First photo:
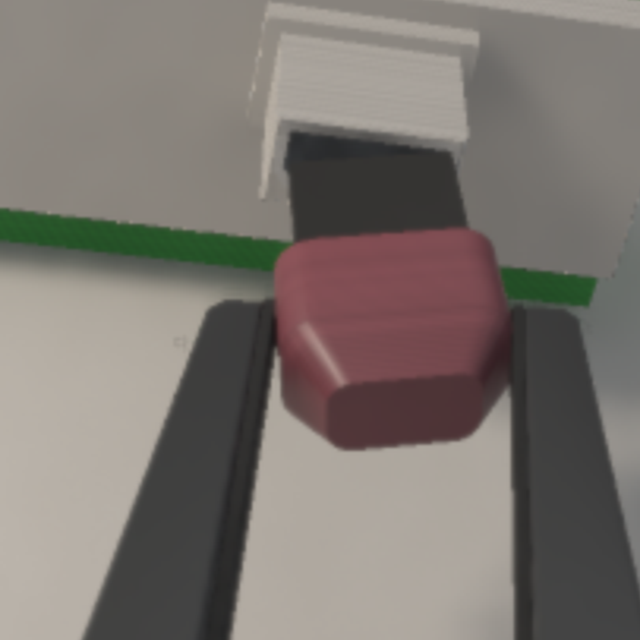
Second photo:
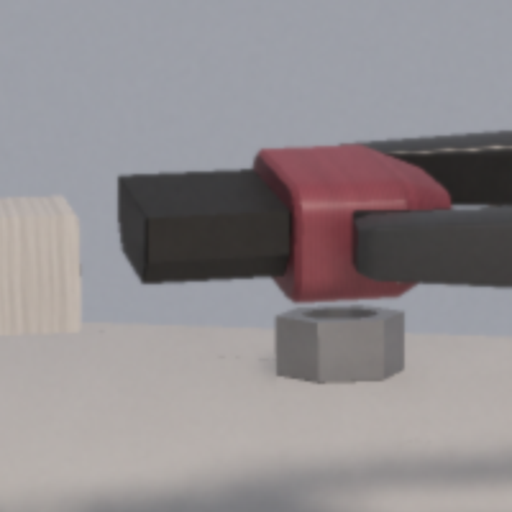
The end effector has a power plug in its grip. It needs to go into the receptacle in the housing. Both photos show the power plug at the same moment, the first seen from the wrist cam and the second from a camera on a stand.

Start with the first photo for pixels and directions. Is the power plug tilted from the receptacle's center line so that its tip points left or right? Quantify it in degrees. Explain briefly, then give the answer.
Tip at (370, 185)
30 mm back along its center line: (401, 390)
If it were straight, that would be at (374, 390)
The difference has a component of 27.0 px right
At about 11.03 px/mm, that's 27.0 / 11.03 = 2.4 mm
Its tail end leans asin(2.4 / 30) = 5° that way, so its tip points left
So: 5° left
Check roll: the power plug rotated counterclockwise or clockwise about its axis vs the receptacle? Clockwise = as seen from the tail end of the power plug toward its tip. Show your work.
Across its tip, its midline runs from (288, 190) to (450, 179)
Matched to the receptacle, that would run from (289, 179) to (449, 190)
So it's rolled about 10° counterclockwise
So: counterclockwise
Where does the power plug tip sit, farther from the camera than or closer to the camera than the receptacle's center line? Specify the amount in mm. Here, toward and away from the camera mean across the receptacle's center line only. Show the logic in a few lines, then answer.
The first photo: tip at (370, 185), receptacle at (363, 170)
The second photo: tip at (131, 232), receptacle at (73, 261)
Let g be the gap along the axis, d the offset away from the first photo's camera, and s the offset to the right in the first photo
s ≈ 0.7 mm
In the first photo it looks 1.5 mm out along the axis: 0.61 g + 0.79 d = 1.5
In the second photo it looks 6.1 mm out along the axis: 1.0 g - 0.02 d - 0.06 s = 6.1
Solving: g = 6.1 mm, d = -2.8 mm
So: 2.8 mm closer
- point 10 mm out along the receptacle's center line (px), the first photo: (364, 229)
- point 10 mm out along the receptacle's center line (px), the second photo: (168, 258)
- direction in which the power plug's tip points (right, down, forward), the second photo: [-0.98, 0.05, -0.19]
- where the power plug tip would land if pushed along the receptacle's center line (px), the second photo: (72, 234)
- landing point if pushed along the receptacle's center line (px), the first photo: (369, 150)
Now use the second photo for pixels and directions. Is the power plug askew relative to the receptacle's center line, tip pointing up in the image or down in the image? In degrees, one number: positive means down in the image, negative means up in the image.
1
